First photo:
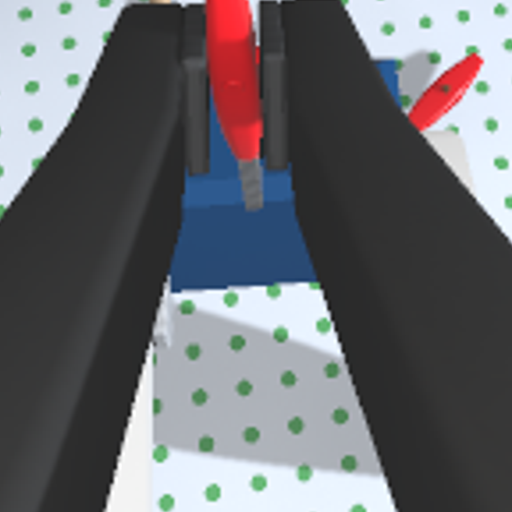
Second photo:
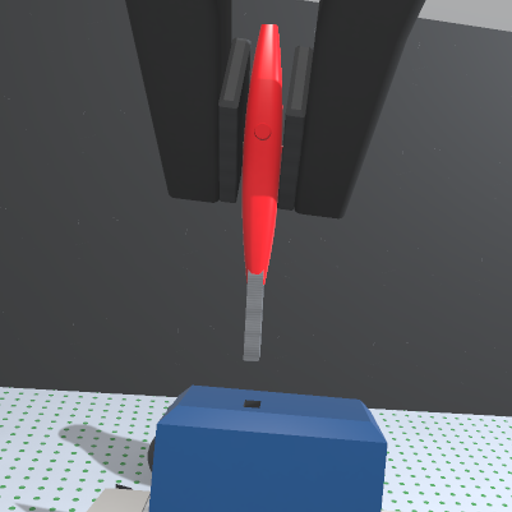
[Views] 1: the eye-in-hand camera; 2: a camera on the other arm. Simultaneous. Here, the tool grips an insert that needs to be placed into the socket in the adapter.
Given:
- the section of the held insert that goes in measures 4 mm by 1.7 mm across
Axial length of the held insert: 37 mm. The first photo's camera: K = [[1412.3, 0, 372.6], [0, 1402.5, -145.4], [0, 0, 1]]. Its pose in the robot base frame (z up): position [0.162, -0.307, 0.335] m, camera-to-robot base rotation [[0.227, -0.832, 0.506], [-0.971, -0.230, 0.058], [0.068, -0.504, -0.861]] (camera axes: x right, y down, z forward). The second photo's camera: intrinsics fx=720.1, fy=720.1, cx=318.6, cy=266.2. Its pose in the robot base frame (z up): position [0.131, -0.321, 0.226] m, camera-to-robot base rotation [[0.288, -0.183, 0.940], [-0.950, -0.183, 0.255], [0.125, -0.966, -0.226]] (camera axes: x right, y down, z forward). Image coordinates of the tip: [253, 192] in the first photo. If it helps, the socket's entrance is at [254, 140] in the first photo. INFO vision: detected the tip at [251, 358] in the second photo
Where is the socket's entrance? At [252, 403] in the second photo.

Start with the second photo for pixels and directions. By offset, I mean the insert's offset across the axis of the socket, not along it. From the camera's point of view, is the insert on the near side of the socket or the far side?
The near side.

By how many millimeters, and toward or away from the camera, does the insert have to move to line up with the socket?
10 mm away from the camera.

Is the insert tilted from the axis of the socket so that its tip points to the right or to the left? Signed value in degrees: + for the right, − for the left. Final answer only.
2

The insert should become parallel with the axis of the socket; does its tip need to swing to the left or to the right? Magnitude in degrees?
left, 2 degrees

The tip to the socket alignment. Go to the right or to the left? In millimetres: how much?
right, 1 mm

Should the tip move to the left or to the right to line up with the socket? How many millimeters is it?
right, 1 mm
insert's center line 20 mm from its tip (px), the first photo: [236, 79]
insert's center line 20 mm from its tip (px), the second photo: [261, 178]
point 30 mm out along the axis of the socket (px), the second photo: [274, 165]
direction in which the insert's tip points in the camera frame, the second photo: [-0.05, 1.00, 0.01]
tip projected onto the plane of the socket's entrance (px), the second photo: [245, 422]
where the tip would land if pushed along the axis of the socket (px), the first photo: [256, 227]
